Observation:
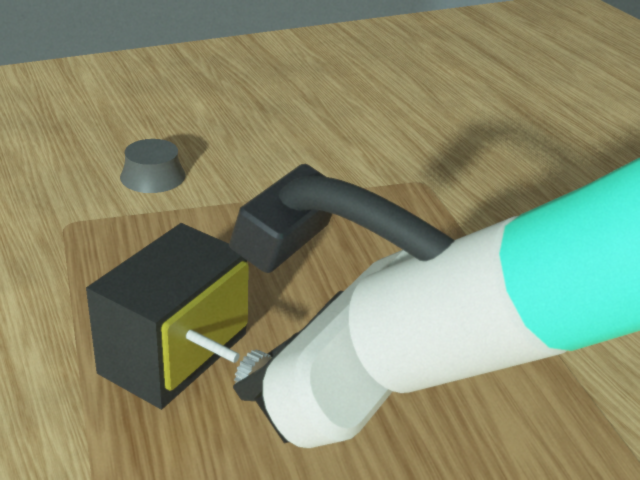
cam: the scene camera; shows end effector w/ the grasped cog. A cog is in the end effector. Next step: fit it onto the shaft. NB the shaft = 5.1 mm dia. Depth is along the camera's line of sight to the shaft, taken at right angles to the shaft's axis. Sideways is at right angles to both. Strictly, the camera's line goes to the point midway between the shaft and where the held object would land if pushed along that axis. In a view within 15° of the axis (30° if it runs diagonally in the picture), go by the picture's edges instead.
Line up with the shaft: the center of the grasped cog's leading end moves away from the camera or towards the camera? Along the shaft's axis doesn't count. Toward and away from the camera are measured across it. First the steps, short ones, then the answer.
Leading end at (248, 370), shaft at (236, 358)
Gap along the axis ≈ 7.6 mm
Pushed straight on, it lands at (236, 364)
Its miss has a component of 3.1 px away from the camera
Scale that way ≈ 0.88 px/mm
Offset = 3.1 / 0.88 = 3.5 mm
Answer: towards
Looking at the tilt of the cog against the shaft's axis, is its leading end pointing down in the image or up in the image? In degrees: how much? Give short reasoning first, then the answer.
Leading end at (248, 370)
10 mm back along its center line: (264, 378)
If it were straight, that would be at (265, 378)
The difference has a component of 0.4 px up in the image
At about 2.06 px/mm, that's 0.4 / 2.06 = 0.2 mm
Its back end leans asin(0.2 / 10) = 1° that way, so its leading end points down in the image
Answer: 1° down
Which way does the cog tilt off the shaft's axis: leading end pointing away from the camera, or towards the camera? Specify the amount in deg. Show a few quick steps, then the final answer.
Leading end at (248, 370)
10 mm back along its center line: (264, 378)
If it were straight, that would be at (265, 378)
The difference has a component of 0.8 px towards the camera
At about 0.82 px/mm, that's 0.8 / 0.82 = 1.0 mm
Its back end leans asin(1.0 / 10) = 6° that way, so its leading end points away from the camera
Answer: 6° away
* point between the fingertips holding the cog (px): (254, 376)
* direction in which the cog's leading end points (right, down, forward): [-0.82, -0.29, 0.50]
